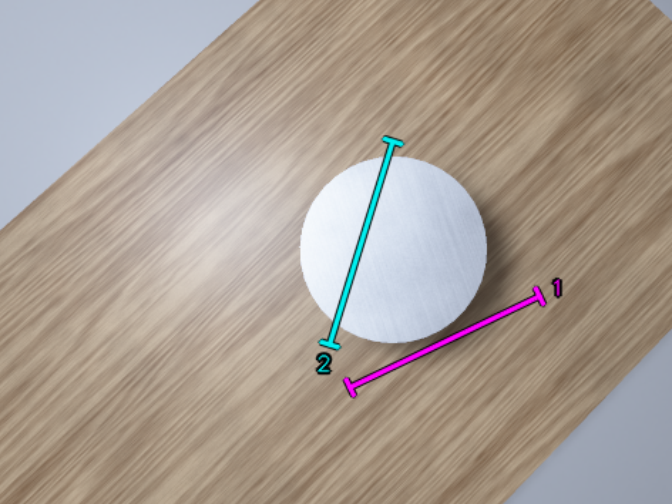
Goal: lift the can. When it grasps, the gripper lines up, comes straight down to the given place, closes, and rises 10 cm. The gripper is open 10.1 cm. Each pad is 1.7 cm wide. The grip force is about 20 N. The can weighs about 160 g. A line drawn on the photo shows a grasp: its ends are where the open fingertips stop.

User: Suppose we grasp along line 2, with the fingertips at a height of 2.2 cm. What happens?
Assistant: It's held firmly, and lifts cleanly.
